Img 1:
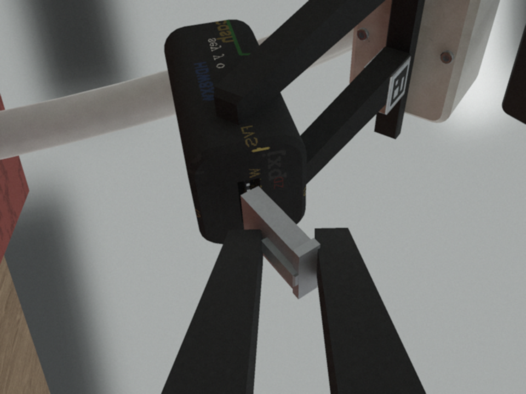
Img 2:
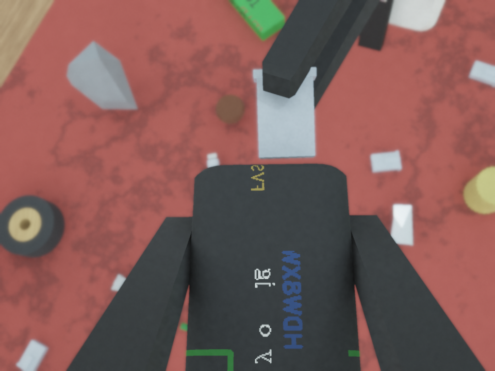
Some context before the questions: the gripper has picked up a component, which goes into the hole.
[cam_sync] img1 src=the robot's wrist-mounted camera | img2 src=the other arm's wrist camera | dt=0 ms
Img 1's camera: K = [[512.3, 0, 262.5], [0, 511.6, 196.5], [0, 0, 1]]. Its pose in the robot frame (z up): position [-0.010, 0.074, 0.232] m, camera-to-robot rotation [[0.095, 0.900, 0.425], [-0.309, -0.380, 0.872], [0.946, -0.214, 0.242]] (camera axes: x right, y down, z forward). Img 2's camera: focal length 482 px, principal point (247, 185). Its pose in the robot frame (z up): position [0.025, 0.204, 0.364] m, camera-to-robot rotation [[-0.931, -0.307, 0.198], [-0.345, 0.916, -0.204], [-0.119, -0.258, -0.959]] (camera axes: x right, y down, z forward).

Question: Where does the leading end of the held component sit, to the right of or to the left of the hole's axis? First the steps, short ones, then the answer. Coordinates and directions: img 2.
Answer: Tip at (286, 158), hole at (266, 186)
Gap along the axis ≈ 7.4 mm
Pushed straight in, it lands at (287, 187)
Its miss has a component of 21.2 px right
Scale that way ≈ 4.36 px/mm
Offset = 21.2 / 4.36 = 4.9 mm
So: right
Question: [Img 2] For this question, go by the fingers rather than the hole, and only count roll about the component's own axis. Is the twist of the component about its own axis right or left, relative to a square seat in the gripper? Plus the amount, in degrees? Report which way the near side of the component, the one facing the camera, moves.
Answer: left, 1°
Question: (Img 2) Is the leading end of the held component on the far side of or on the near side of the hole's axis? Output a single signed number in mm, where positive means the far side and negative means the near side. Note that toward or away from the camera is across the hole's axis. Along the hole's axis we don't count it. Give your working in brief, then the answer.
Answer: Img 2: tip at (286, 158), hole at (266, 186)
Img 1: tip at (250, 210), hole at (250, 201)
Let g be the gap along the axis, d the offset away from img 2's camera, and s the offset to the right in img 2
s ≈ 4.9 mm
In img 2 it looks 6.5 mm out along the axis: 0.94 g - 0.35 d + 0.01 s = 6.5
In img 1 it looks -0.6 mm across the axis (right is positive): -0.99 d + 0.15 s = -0.6
Solving: g = 7.4 mm, d = 1.3 mm
So: +1.3
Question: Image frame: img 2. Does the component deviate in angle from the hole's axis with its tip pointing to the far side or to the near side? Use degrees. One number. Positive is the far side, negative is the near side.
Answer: +22
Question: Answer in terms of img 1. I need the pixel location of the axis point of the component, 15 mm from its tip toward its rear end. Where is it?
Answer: (291, 254)
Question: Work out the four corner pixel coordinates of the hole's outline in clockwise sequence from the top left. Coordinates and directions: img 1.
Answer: (237, 182), (259, 178), (262, 218), (242, 222)
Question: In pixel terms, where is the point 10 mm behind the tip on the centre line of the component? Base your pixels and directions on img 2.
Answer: (285, 115)
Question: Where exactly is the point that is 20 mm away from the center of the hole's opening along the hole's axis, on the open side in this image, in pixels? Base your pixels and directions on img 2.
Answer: (265, 109)
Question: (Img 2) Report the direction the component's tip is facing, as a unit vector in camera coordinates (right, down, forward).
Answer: [0.03, 1.00, 0.01]
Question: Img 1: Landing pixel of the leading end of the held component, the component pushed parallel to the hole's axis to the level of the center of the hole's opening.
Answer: (243, 187)
